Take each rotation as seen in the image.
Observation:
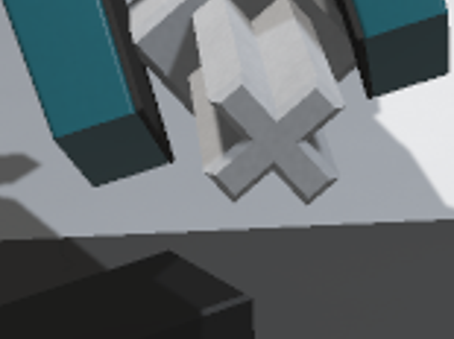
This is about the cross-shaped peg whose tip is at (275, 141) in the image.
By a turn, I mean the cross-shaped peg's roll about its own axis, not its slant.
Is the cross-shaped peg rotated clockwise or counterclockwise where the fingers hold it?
counterclockwise
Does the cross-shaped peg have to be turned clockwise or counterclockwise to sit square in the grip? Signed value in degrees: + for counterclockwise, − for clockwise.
-24
